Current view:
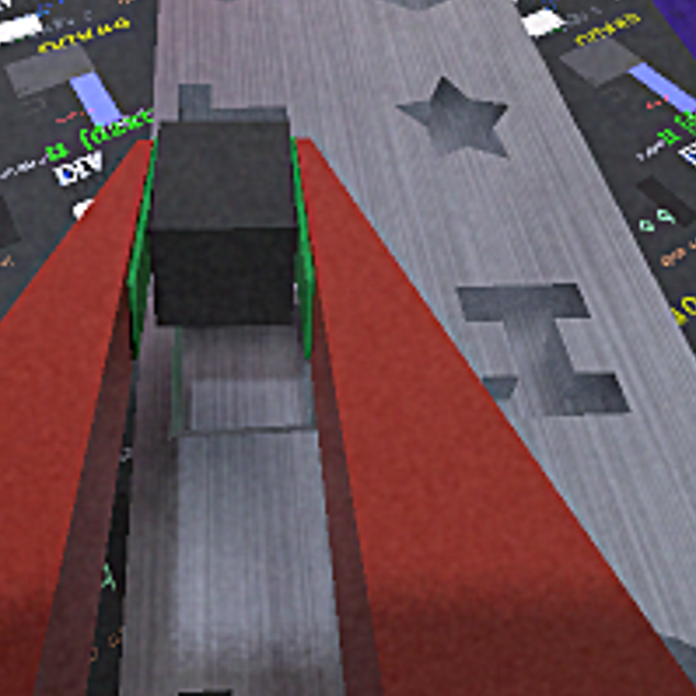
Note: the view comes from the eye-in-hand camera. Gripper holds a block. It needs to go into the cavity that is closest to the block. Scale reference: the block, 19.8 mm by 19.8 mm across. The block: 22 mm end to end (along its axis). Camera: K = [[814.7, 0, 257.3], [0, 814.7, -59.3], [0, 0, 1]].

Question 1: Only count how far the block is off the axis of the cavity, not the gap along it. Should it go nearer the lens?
Yes
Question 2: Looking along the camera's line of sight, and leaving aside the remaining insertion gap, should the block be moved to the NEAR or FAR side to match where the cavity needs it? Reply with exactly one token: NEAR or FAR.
NEAR
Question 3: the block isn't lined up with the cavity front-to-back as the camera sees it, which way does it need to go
forward, toward the camera
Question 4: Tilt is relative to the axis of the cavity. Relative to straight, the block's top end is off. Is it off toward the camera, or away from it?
away
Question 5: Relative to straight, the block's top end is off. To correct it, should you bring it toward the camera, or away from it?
toward
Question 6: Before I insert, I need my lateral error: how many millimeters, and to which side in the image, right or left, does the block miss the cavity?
4.2 mm, left
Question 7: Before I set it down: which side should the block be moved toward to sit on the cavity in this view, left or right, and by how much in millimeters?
Right, 4.2 millimeters
